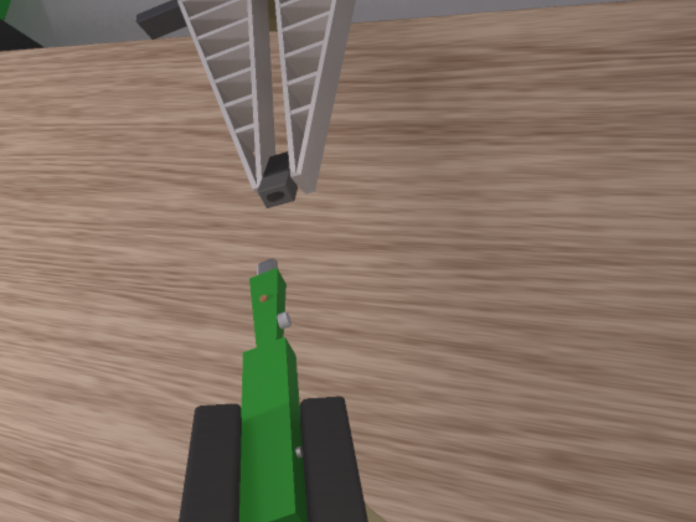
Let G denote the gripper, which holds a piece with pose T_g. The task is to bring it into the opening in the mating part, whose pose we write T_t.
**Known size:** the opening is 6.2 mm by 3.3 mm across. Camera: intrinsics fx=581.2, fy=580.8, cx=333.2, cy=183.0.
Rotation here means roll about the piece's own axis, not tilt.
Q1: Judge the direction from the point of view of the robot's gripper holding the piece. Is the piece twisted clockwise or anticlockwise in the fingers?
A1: anticlockwise
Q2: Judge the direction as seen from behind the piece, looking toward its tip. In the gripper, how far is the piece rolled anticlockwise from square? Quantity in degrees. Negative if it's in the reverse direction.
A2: 22.7
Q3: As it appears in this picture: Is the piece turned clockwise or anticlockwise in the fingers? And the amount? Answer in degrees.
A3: anticlockwise, 22.7°
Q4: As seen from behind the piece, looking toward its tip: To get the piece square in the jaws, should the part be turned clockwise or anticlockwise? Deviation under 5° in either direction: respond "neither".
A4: clockwise
